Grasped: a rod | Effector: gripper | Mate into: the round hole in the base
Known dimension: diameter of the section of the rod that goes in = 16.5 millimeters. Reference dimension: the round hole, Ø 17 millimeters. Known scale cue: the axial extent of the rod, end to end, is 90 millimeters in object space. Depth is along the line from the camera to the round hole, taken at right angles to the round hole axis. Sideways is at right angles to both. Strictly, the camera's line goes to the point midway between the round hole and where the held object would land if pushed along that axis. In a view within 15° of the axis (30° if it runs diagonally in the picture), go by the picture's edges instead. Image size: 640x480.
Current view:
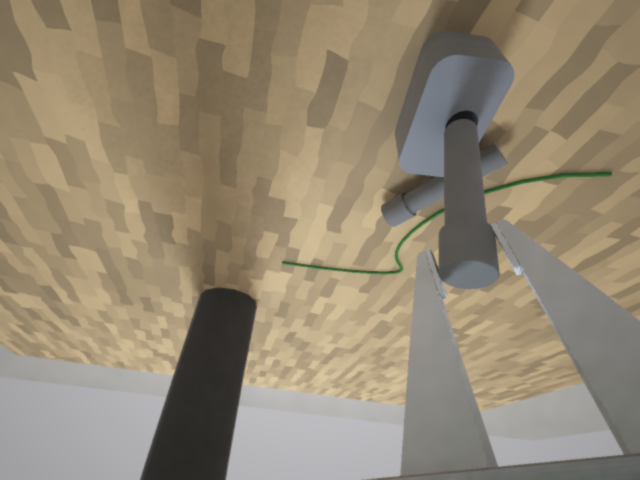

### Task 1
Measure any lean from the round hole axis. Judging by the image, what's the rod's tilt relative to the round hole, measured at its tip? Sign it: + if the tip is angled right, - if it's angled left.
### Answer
10°
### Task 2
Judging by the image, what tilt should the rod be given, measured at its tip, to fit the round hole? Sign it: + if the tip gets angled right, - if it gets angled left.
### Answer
-10°
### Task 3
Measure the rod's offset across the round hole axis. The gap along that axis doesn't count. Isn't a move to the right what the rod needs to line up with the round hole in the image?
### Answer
Yes
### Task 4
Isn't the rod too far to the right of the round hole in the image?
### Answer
No
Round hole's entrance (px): [461, 125]
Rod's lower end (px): [460, 132]
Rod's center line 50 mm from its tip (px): [463, 199]
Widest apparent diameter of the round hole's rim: 36 px
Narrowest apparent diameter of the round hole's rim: 25 px
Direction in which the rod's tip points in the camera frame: [0.22, -0.79, 0.57]
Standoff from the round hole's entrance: 6.1 mm
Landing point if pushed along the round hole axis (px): [458, 126]
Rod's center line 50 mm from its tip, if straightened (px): [485, 197]
